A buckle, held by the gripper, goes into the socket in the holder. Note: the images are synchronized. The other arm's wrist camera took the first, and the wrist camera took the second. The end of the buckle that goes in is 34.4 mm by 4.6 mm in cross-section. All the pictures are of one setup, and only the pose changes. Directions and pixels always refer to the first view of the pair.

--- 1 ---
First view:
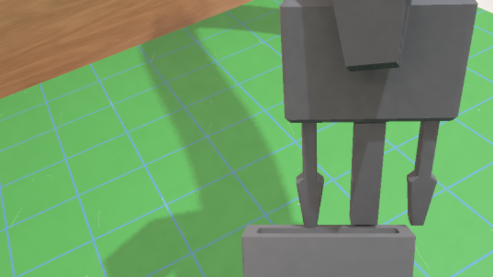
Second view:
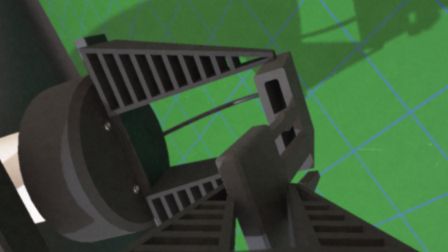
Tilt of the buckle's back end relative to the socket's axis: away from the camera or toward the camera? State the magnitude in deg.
toward, 17°

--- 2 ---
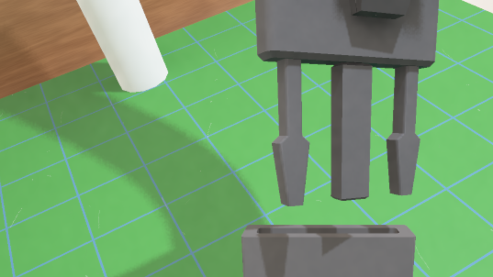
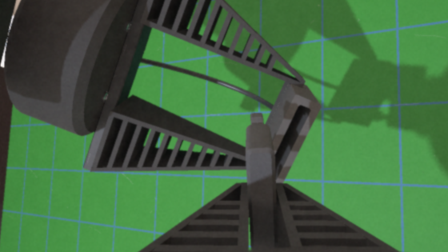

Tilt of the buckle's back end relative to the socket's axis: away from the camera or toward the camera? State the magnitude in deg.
away, 1°

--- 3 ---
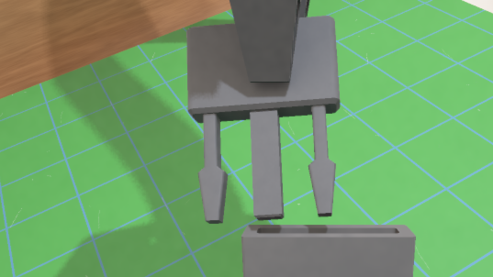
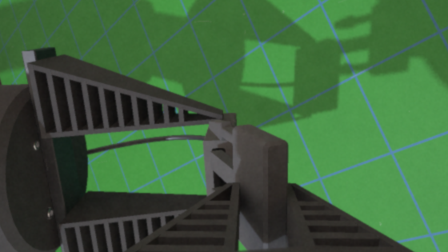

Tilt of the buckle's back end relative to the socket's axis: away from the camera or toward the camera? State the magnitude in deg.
away, 24°

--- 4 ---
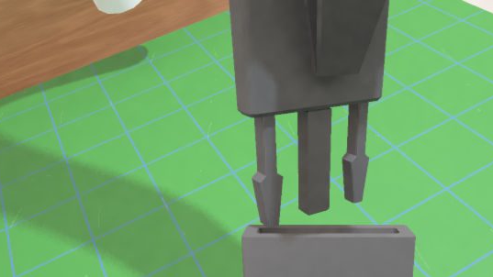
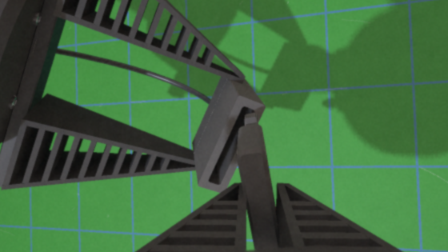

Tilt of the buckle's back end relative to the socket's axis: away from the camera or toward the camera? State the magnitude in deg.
toward, 12°

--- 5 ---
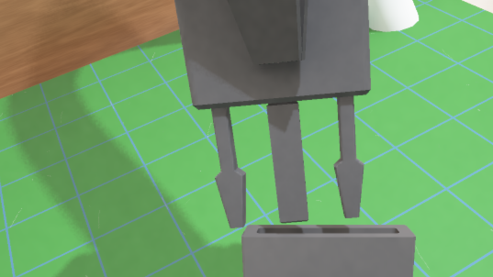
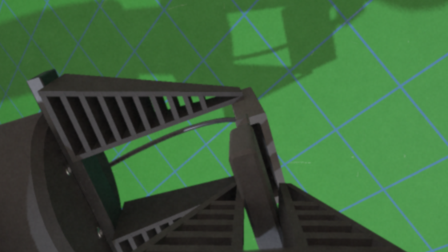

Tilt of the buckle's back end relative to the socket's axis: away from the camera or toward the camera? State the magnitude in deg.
toward, 4°

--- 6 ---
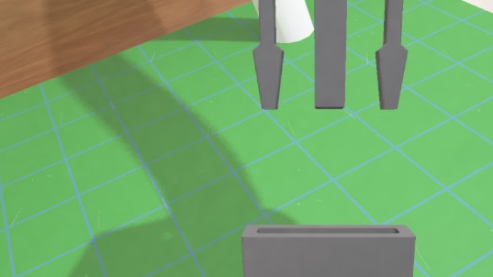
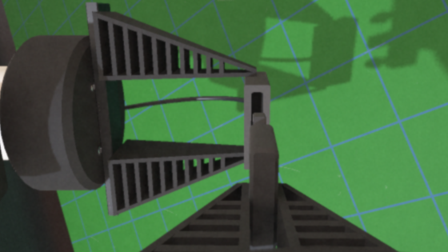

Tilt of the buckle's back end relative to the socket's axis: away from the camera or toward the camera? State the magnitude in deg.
0°
